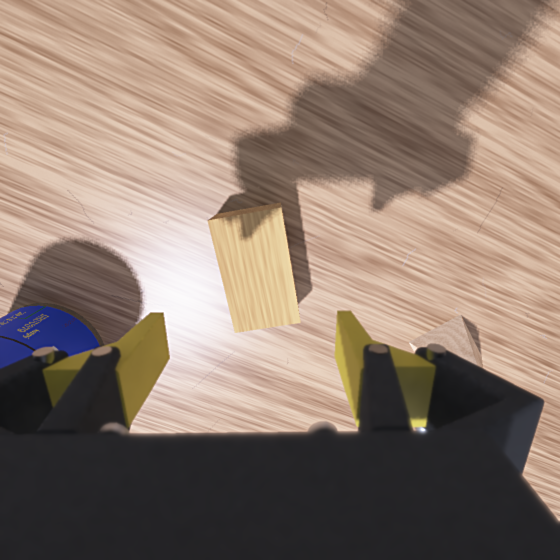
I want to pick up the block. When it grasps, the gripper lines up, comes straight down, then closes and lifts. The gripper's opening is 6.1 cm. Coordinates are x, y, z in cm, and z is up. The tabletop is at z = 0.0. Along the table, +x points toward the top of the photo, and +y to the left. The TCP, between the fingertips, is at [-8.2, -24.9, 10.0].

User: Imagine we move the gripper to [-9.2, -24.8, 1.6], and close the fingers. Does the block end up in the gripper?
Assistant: Yes.
